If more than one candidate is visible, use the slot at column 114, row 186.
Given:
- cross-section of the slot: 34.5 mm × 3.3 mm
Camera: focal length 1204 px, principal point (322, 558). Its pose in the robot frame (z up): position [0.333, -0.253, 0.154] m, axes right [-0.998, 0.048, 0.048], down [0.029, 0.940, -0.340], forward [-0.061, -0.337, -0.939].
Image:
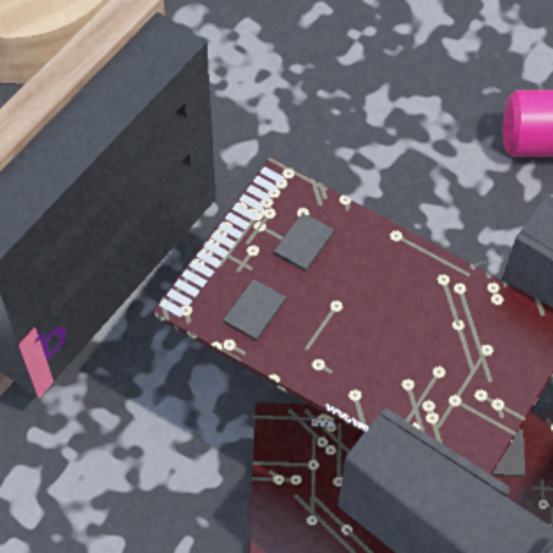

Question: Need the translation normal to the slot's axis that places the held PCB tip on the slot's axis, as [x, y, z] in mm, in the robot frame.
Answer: [3.7, 4.8, 7.6]

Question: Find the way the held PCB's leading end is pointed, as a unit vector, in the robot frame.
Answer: [0.83, -0.56, 0.00]

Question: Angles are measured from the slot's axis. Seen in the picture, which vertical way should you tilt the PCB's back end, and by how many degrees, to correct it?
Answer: Down, 3°

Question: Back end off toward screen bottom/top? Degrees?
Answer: Toward screen top, 3°

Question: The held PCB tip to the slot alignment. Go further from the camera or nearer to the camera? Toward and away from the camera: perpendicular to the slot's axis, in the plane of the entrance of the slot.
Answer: nearer

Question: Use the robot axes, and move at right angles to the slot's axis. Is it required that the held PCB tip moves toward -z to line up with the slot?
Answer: no

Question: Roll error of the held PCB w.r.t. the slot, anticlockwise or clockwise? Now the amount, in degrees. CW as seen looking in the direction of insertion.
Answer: 0 degrees

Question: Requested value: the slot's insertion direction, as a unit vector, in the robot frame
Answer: [0.79, -0.61, 0.00]

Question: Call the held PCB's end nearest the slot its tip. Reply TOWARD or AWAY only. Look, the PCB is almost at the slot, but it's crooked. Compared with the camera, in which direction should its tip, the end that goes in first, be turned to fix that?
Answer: AWAY

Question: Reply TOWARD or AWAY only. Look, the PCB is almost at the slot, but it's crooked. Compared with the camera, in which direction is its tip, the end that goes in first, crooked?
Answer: TOWARD
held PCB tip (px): (212, 234)
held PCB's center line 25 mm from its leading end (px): (354, 312)
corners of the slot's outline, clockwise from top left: (185, 102), (186, 117), (40, 274), (36, 261)
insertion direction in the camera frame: [-0.82, -0.55, 0.16]
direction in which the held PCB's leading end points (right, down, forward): [-0.86, -0.50, 0.13]
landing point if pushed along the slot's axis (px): (144, 191)
